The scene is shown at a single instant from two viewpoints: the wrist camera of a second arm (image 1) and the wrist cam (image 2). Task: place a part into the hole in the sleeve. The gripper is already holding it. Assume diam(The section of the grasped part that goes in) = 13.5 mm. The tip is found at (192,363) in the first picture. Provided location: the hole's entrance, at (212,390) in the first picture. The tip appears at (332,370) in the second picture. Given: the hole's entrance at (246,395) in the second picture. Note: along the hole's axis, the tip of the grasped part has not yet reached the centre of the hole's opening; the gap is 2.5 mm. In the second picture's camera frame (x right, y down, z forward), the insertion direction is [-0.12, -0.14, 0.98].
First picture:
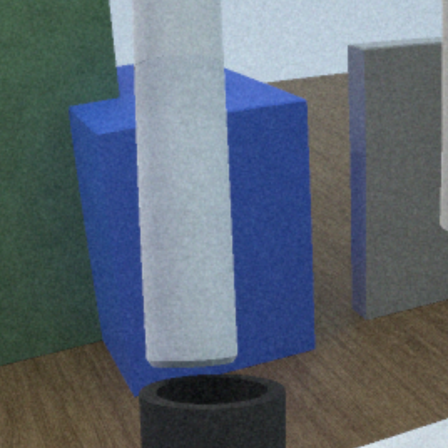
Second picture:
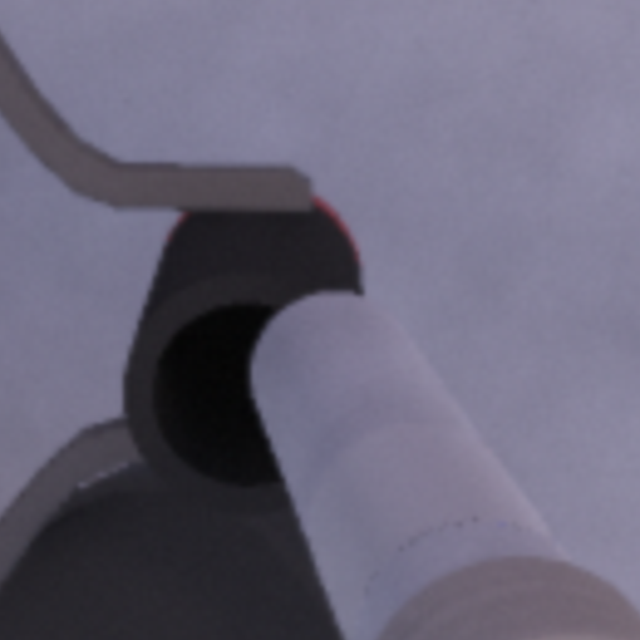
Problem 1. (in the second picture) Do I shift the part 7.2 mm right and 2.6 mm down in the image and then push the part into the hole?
Not yet. That move goes the wrong way. Tilt the part's rear end 6° left, pivoting on its tip. Shift the part 7.2 mm left and 2.6 mm down in the image. Then push it straight in.
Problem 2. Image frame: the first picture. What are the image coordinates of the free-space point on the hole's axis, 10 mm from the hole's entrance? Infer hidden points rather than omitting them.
(210,319)
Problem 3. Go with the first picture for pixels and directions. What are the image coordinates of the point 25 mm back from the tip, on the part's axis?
(184,194)
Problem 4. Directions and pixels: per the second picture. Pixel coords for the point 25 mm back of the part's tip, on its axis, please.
(373,448)
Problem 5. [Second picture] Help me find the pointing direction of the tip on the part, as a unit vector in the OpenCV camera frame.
[-0.23, -0.12, 0.97]
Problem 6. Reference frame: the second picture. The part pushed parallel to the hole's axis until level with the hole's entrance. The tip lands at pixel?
(332,363)
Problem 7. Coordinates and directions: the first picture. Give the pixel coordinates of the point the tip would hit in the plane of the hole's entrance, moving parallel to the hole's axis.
(192,379)
